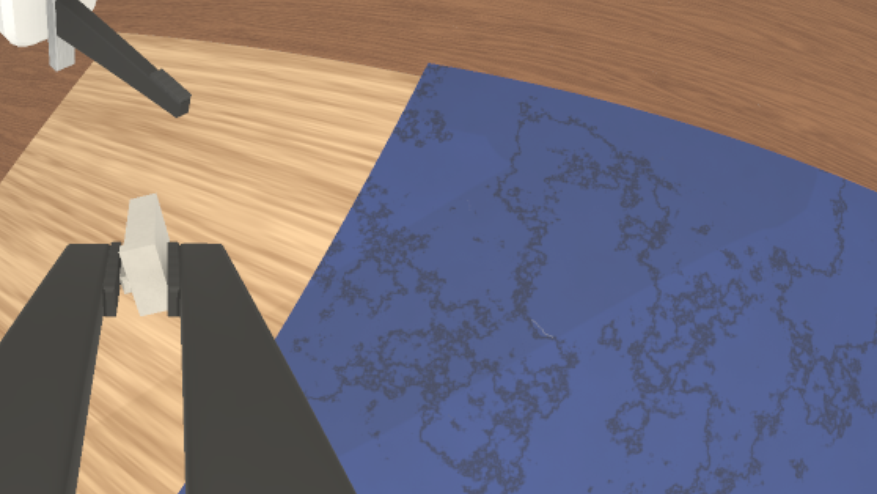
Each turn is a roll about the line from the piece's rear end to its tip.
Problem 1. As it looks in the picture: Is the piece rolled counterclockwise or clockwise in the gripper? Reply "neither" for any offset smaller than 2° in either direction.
counterclockwise
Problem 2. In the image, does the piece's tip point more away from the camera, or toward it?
away
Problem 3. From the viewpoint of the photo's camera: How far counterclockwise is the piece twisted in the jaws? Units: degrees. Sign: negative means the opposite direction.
+15
